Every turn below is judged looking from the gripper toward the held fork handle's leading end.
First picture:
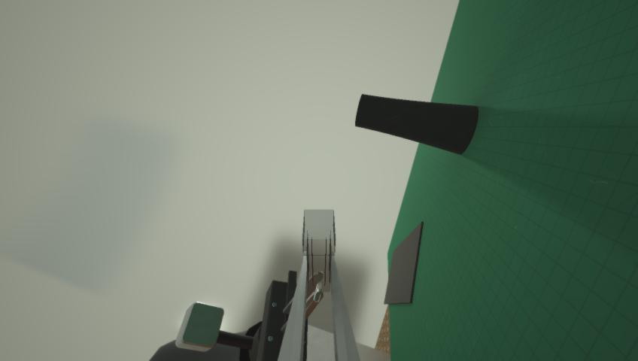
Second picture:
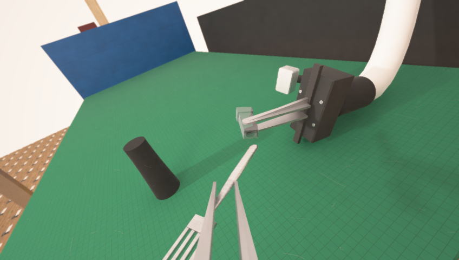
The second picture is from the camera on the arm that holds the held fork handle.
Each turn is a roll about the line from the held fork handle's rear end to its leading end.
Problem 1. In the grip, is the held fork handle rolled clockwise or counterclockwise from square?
counterclockwise
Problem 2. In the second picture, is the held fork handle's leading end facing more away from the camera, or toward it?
away
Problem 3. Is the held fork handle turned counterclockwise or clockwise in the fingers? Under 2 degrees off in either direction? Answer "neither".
counterclockwise
